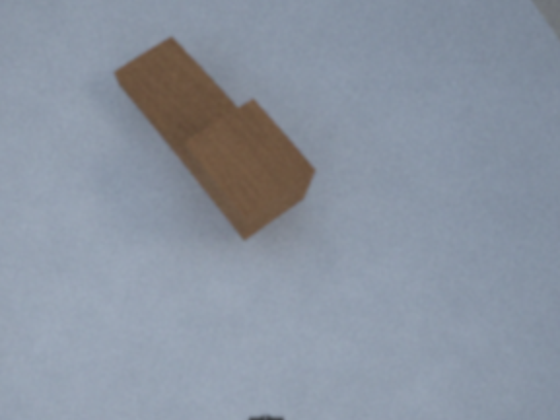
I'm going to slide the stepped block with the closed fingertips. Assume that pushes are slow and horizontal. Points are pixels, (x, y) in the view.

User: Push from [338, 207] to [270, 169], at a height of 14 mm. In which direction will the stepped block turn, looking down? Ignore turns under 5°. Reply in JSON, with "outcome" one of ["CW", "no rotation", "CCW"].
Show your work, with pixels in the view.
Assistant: In the view, it goes mostly left.
The center of mass is at [221, 142].
The push's line passes through the center of mass.
Pushing left, through the center of mass, slides it with almost no turn.
Answer: {"outcome": "no rotation"}
